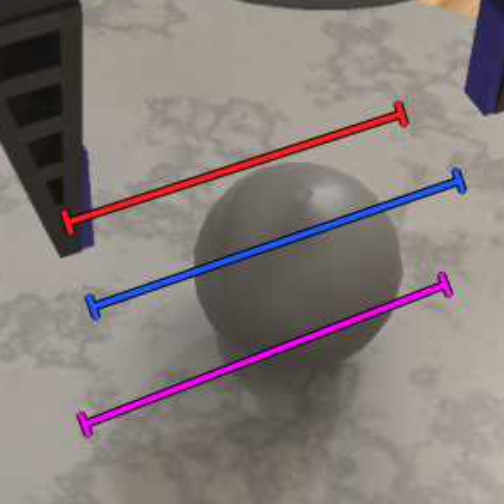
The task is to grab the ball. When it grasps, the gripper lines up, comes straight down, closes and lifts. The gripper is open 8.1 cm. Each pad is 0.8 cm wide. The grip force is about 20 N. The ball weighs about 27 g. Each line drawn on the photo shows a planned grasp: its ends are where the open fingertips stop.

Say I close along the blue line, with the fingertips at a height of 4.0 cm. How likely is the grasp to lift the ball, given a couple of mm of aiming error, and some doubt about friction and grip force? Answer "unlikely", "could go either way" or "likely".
unlikely
